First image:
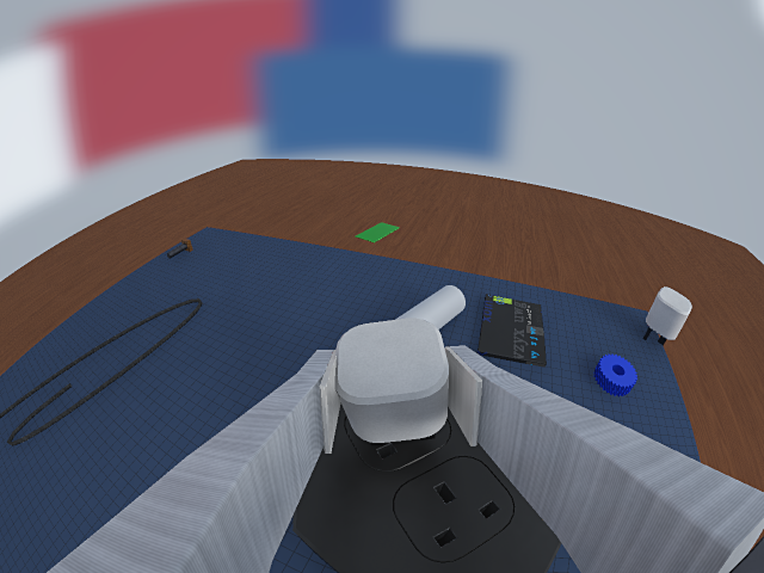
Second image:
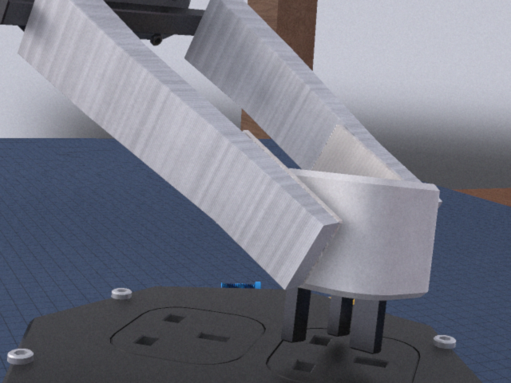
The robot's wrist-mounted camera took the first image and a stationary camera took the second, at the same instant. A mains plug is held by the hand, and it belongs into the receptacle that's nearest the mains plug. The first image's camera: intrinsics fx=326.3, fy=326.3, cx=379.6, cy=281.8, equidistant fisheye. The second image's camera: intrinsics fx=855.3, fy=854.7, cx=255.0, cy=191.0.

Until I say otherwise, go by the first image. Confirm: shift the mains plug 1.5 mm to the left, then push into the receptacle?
Not yet. Tilt the mains plug's rear end 8 degrees to the right and 5 degrees further from the camera, pivoting on its tip. Twist it 25 degrees anticlockwise, as seen from its rear end. Then make that move, and push it straight in.

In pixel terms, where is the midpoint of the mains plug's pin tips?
(401, 421)

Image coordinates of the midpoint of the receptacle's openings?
(397, 426)

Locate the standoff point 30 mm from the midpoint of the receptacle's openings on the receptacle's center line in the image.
(401, 386)

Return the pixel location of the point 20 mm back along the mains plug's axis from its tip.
(397, 398)

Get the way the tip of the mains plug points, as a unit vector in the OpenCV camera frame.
[0.14, 0.80, 0.58]

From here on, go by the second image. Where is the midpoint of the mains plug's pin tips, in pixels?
(342, 345)

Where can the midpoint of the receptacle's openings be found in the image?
(345, 357)

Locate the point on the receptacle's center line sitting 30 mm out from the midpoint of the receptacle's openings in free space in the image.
(353, 256)

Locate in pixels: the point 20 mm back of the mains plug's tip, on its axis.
(350, 275)

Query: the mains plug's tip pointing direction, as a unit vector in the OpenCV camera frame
[-0.11, 0.99, 0.03]

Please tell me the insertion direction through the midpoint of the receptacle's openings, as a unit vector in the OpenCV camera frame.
[-0.06, 0.98, 0.18]

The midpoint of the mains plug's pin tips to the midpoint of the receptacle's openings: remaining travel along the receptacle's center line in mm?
4.1 mm

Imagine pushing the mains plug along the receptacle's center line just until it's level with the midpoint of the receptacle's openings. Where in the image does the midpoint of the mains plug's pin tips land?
(341, 358)

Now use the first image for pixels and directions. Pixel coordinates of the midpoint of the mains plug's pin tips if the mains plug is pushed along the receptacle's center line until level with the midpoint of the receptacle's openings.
(400, 426)

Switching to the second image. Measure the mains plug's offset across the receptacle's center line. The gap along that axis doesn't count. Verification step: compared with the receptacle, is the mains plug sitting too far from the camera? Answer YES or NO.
NO

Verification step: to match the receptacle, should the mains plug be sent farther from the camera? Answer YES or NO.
YES
